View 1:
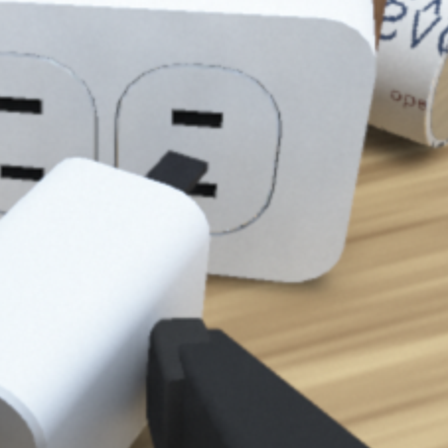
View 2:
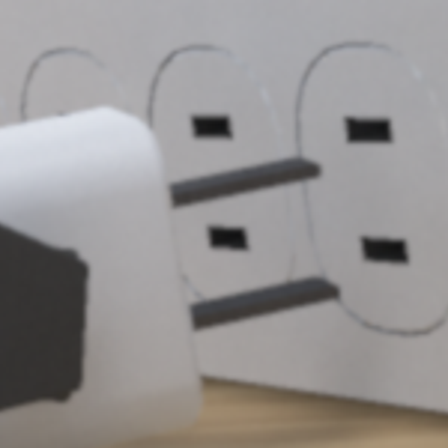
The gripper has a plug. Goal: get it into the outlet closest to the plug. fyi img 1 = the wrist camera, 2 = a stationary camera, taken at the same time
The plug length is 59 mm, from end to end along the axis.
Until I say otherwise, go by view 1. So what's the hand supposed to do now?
Tilt the plug's back end 20 degrees right and 3 degrees toward the camera, pivoting on its leading end. Move the plug 0.0022 m toward the camera. Then guide it straight in.
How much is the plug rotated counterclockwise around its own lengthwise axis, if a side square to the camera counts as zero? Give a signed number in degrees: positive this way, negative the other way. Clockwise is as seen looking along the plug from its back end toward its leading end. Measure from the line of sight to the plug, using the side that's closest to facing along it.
28
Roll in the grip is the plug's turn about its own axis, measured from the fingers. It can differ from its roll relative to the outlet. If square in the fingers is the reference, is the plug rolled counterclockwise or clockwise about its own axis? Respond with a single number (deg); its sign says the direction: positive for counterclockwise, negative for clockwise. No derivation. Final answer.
1
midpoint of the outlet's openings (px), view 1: (194, 154)
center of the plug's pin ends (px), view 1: (186, 194)
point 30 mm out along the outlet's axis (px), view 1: (171, 277)
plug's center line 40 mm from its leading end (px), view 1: (43, 359)
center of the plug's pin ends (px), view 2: (321, 226)
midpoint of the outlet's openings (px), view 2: (376, 190)
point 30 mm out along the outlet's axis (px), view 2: (142, 252)
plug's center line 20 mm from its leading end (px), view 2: (136, 267)
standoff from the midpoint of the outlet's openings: 0.0075 m
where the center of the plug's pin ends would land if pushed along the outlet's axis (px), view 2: (377, 211)
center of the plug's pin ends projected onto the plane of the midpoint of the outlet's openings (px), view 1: (191, 166)
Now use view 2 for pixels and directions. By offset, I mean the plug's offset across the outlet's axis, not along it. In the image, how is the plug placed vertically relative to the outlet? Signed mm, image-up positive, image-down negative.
-2.1 mm
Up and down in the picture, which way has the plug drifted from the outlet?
Down
